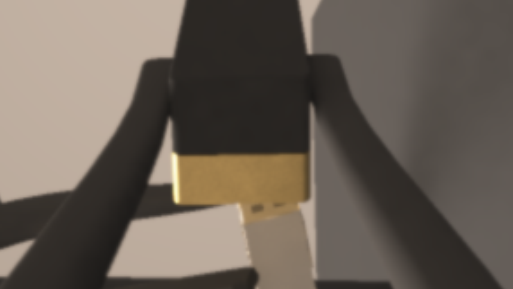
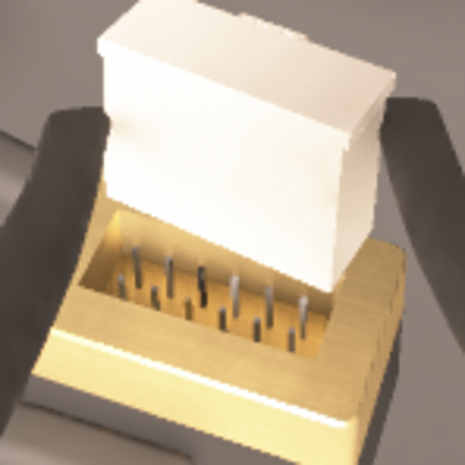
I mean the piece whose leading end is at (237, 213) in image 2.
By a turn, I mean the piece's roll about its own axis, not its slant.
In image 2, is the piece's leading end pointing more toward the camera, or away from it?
away
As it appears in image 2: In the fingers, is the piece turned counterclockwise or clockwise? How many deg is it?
30° clockwise
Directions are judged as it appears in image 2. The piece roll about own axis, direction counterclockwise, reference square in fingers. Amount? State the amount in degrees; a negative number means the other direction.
-30
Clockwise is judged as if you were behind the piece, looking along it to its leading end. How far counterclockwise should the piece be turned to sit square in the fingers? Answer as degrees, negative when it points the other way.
30
